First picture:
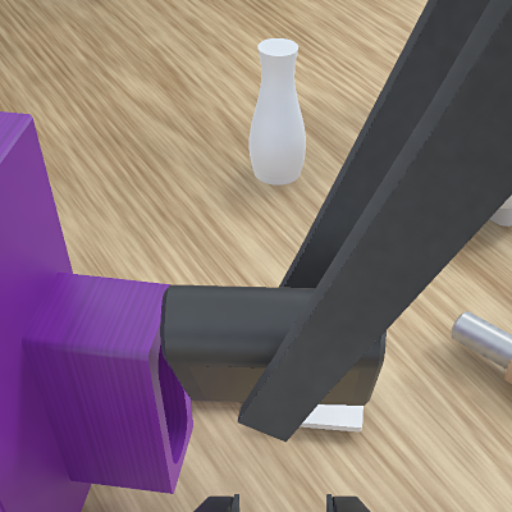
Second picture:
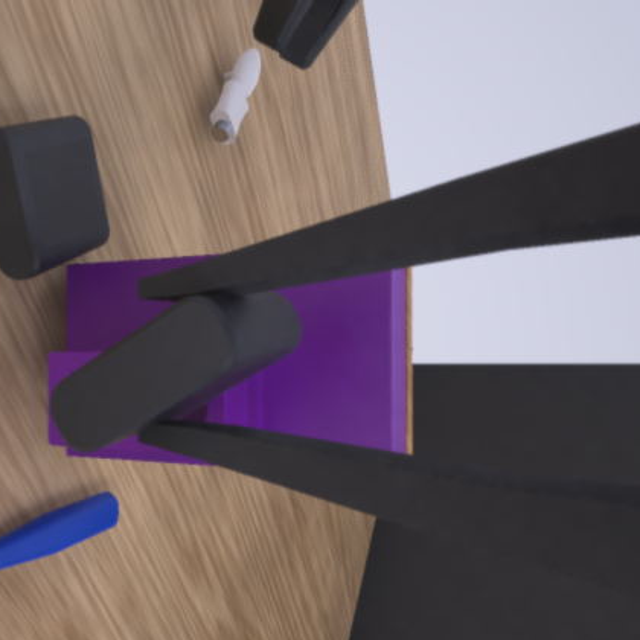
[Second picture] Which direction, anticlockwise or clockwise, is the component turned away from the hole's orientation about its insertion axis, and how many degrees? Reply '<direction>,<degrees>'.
anticlockwise,29.1
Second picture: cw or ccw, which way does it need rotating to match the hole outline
cw
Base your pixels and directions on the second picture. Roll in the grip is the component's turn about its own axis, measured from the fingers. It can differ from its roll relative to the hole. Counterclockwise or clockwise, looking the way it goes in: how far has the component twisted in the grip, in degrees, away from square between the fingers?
counterclockwise, 29.1 degrees
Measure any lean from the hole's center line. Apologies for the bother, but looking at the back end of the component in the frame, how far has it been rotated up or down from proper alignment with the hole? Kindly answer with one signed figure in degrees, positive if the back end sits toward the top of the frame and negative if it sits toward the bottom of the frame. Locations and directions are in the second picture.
-5.9°
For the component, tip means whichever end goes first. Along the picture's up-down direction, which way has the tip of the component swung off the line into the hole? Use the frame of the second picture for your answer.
Upward
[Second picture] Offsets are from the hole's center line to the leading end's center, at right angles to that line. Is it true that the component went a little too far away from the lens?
No
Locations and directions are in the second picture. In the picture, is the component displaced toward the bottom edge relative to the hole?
No
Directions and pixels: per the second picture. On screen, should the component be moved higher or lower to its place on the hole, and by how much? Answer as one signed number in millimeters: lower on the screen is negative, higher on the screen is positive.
-11.2 mm
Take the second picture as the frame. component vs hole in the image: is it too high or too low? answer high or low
high
